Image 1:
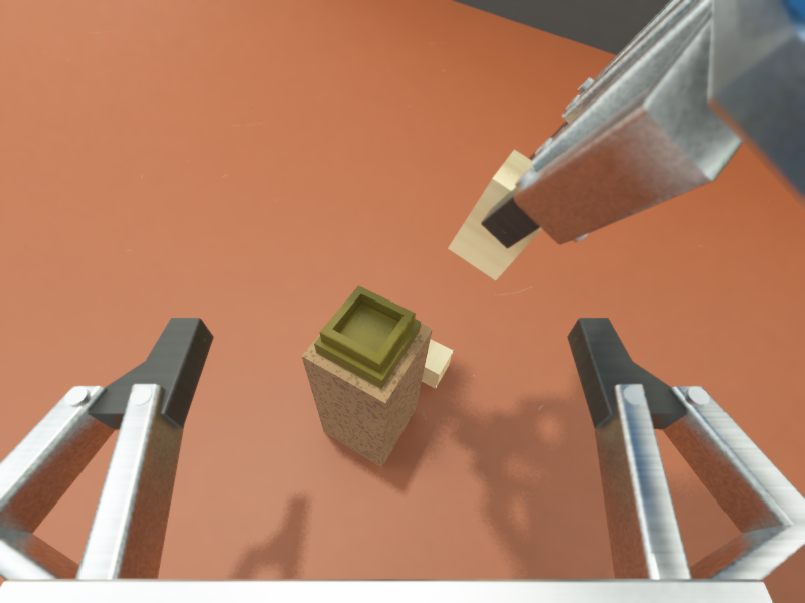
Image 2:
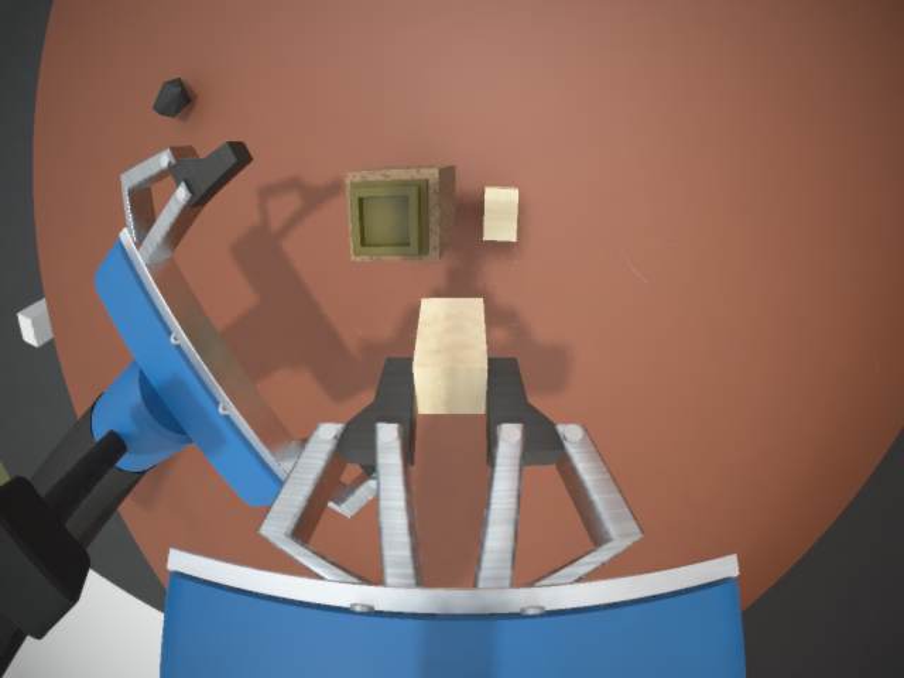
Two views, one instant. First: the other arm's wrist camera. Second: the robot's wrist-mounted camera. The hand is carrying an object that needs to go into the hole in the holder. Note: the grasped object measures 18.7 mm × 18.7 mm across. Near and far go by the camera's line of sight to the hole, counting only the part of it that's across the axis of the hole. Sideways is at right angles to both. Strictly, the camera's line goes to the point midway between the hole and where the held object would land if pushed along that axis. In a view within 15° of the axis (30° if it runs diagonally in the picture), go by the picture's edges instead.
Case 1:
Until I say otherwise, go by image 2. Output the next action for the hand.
Tilt the object's rear end 11° left and 11° towards the camera, pivoting on its leading end. Move the object 38.8 mm left and 7.9 mm towards the camera. Then push it straight in.
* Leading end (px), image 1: x=482, y=248
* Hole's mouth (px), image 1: x=368, y=321
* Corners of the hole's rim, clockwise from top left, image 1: x=360, y=293, x=404, y=314, x=377, y=352, x=332, y=328
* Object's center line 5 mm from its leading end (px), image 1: x=489, y=238
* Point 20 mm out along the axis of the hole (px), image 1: x=368, y=287
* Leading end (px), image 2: x=452, y=322
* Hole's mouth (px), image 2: x=383, y=221
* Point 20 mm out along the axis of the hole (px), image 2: x=369, y=231
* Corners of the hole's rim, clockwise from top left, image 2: x=357, y=197, x=408, y=195, x=410, y=246, x=360, y=247
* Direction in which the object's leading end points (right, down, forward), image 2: [0.00, -0.66, 0.75]
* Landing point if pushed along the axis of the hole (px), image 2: x=459, y=292
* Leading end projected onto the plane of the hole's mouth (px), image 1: x=466, y=301
